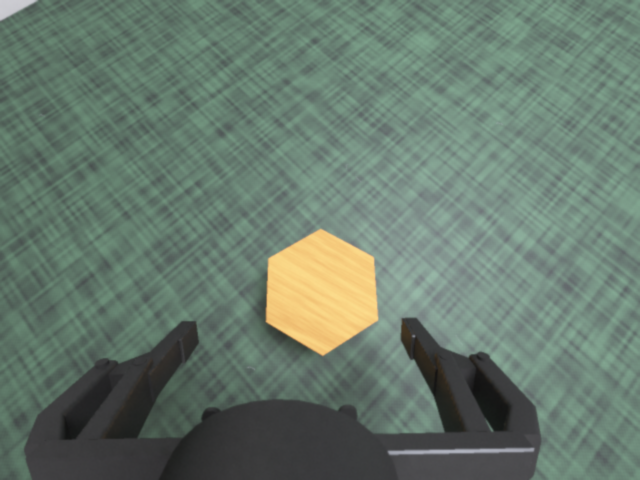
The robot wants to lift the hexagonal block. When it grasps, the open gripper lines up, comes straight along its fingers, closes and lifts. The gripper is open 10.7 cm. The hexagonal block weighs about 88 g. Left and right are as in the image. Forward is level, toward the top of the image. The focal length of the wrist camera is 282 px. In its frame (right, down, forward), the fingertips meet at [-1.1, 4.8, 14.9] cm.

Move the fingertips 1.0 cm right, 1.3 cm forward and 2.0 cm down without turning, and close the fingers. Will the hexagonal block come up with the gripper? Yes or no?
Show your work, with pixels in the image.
Open fingertips: [230, 308] and [406, 305]
Their height above the table: 4.2 cm
Way in: clear.
Between the pads: nothing. They close 0.6 cm short of it.
Answer: No

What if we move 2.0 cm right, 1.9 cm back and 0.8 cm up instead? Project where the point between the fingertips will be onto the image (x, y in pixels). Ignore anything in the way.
[339, 371]

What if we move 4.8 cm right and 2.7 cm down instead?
[379, 329]
